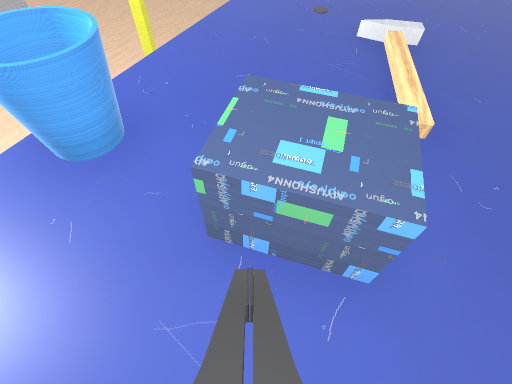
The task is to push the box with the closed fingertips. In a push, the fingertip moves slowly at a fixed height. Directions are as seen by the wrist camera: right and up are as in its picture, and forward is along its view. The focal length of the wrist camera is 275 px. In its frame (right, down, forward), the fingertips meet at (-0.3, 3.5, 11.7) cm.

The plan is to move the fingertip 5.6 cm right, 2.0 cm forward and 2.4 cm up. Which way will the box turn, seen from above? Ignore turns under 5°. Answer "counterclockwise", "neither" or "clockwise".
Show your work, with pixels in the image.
The push goes from (249, 275) to (362, 214).
In the image, it goes mostly right.
The center of mass is at (305, 175). Projected to the push's height, it's at (310, 155).
The push's line passes below the center of mass.
Pushing right, below the center of mass, turns it counterclockwise.
Answer: counterclockwise

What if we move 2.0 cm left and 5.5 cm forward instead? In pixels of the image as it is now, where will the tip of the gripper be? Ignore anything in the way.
(219, 248)

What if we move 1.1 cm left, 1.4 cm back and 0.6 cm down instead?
(220, 302)

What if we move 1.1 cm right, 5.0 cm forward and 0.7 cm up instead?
(269, 238)

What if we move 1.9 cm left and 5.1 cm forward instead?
(220, 249)

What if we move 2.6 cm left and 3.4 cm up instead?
(187, 196)
